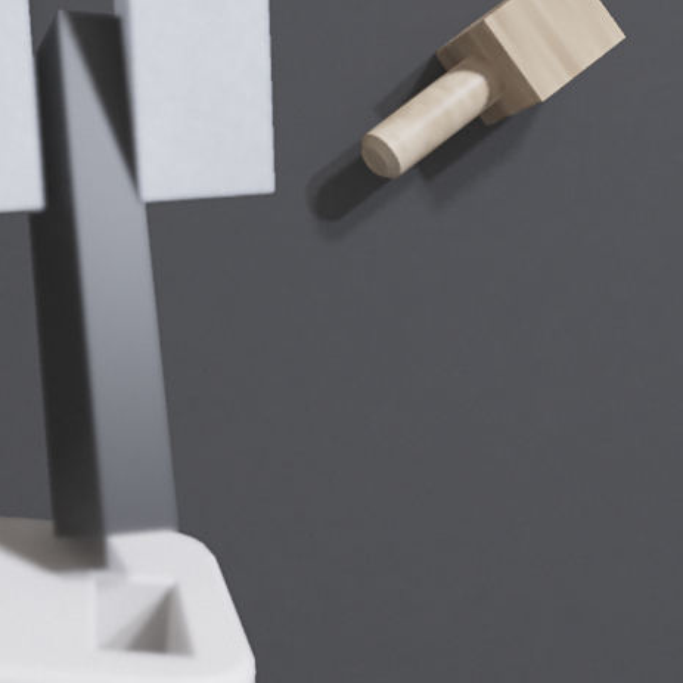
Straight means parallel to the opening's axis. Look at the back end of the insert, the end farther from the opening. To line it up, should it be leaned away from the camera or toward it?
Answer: Toward it
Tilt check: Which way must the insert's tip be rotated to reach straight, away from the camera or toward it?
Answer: The tip must be rotated 15° away from the camera.
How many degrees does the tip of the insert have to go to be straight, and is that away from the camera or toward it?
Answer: 15°, away from the camera
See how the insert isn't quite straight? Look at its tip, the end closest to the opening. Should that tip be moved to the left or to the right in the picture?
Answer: Left
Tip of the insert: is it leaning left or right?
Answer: Right.
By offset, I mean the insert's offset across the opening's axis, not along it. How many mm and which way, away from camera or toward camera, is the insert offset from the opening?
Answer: 11 mm away from the camera.
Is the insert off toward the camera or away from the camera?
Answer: away from the camera
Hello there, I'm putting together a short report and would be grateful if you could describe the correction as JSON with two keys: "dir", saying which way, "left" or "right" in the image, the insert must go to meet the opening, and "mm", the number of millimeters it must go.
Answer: {"dir": "right", "mm": 3}
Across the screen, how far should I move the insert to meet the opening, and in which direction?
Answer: 3 mm to the right
